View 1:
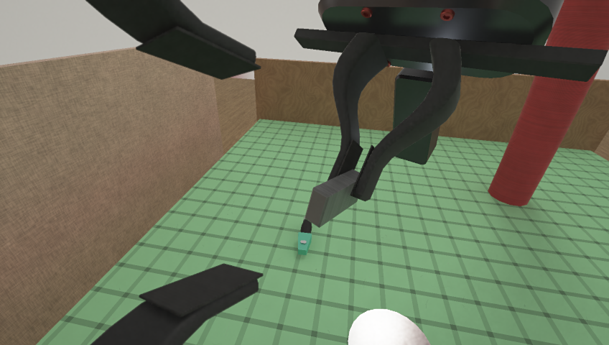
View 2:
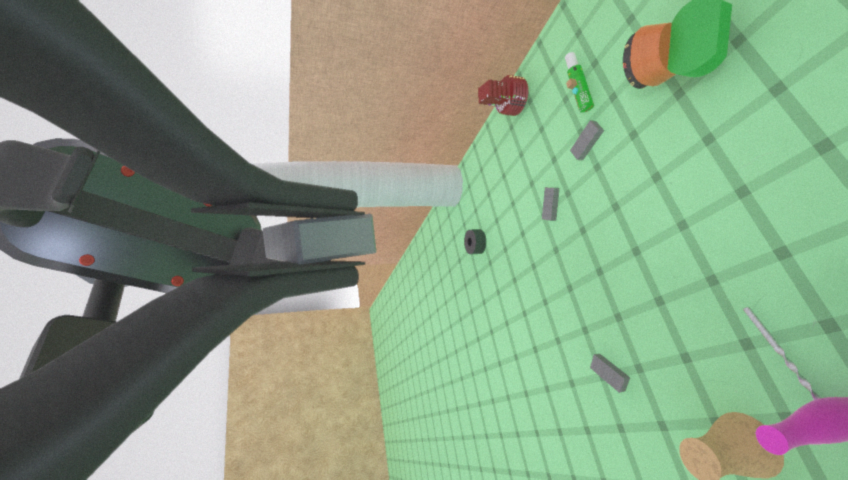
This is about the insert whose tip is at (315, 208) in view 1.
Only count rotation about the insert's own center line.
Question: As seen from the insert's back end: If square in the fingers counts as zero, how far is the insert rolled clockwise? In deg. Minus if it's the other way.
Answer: -6.0
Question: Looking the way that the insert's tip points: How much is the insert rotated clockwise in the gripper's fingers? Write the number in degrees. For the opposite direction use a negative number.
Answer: -6.0
